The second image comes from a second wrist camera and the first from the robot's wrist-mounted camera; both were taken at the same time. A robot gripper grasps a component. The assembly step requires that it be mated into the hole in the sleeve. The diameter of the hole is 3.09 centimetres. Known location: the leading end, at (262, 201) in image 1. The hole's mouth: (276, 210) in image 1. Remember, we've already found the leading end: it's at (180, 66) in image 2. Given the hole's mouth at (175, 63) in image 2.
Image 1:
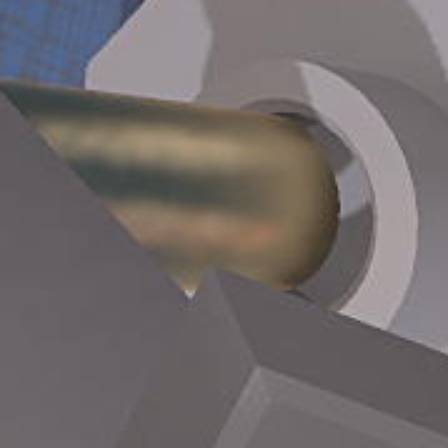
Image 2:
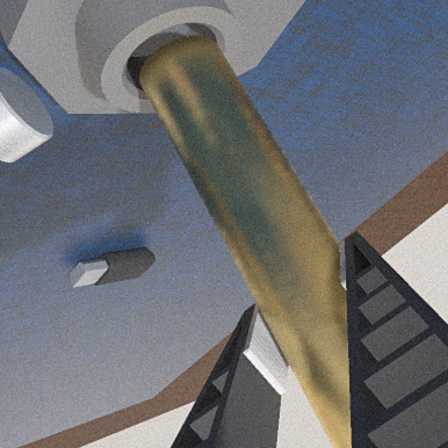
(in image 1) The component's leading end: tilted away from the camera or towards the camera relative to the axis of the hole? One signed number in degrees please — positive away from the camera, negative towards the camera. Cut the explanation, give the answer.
+1
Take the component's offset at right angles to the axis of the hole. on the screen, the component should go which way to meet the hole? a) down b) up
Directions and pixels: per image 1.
a
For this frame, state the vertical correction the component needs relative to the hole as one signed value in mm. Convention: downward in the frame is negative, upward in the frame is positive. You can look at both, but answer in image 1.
-1.4 mm
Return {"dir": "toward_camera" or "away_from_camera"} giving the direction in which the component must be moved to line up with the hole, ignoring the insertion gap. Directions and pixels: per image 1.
{"dir": "toward_camera"}
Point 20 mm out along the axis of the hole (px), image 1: (195, 206)
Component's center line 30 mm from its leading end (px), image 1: (138, 192)
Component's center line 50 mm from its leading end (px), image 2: (252, 191)
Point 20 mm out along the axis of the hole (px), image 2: (203, 110)
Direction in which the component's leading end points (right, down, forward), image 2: [-0.50, -0.77, 0.38]
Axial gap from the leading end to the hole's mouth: 0.3 mm
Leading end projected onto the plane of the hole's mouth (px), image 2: (180, 65)
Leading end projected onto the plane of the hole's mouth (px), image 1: (263, 201)
